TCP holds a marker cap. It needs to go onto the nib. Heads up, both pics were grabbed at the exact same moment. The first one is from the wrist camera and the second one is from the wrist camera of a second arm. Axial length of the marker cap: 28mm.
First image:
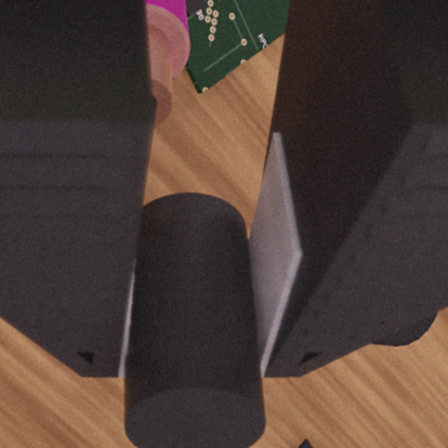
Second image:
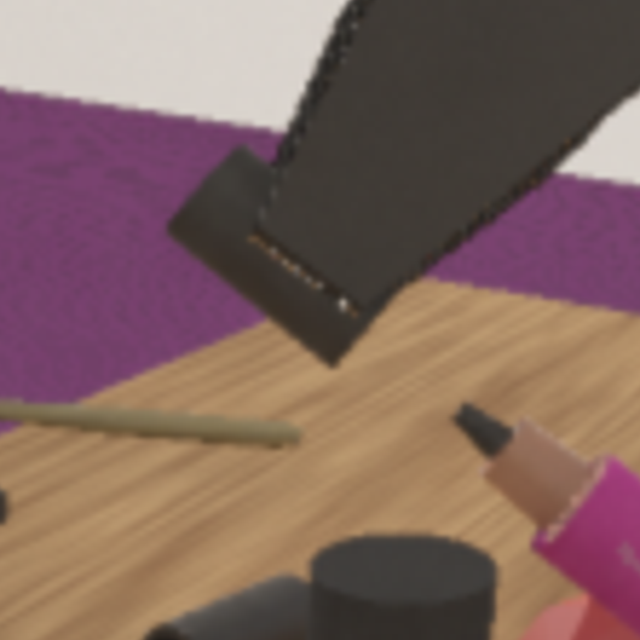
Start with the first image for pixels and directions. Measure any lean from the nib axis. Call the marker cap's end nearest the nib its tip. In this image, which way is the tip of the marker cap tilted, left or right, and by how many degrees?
Right, 2.0 degrees
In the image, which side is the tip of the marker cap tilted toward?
Right
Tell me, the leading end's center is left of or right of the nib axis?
Right
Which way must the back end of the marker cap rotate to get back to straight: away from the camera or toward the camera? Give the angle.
Away from the camera, 1.7°
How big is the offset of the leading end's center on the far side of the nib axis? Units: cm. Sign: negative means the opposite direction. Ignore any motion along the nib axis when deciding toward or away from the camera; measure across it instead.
0.08
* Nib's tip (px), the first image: (140, 142)
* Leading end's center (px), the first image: (185, 234)
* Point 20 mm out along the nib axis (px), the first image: (146, 255)
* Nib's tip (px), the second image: (458, 410)
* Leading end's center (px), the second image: (371, 325)
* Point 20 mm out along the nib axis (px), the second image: (342, 316)
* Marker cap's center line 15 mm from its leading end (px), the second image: (283, 252)
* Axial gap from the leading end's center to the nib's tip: 1.64 cm
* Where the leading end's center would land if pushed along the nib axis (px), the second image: (468, 404)
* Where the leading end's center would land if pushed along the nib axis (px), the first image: (177, 143)
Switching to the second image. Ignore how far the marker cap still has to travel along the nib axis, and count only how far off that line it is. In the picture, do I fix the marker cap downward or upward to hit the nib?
Fix it downward in the picture.
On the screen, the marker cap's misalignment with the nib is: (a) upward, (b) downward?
(a) upward
